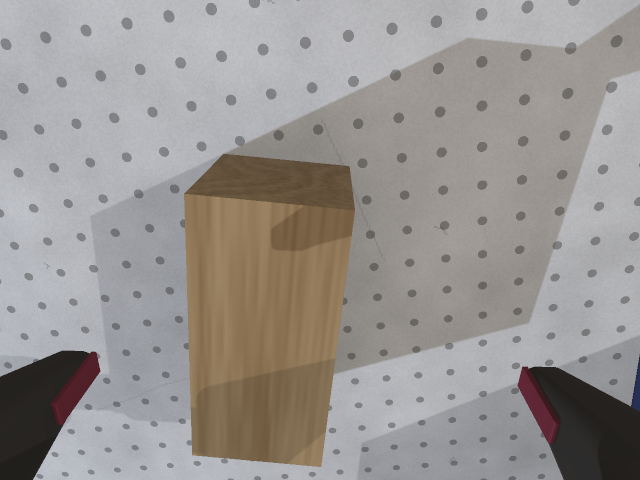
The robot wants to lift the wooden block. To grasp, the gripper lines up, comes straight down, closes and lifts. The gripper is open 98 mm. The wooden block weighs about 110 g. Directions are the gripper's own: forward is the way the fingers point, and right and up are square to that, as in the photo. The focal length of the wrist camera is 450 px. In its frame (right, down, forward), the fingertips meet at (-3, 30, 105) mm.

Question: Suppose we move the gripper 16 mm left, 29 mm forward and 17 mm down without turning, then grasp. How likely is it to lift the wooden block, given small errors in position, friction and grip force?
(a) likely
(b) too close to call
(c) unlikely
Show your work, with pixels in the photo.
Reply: Open fingertips: (101, 341) and (418, 352)
Their height above the table: 41 mm
Way in: clear.
The fingers overlap it by 4 mm from their tips.
Width at the pads: 44 mm
Once gripped, the pads press on it about 5° from head-on.
Weight: about 110 g
Center of mass: (271, 308), 2 mm horizontally from the middle of where it's gripped
The pads can hold that.
Answer: a
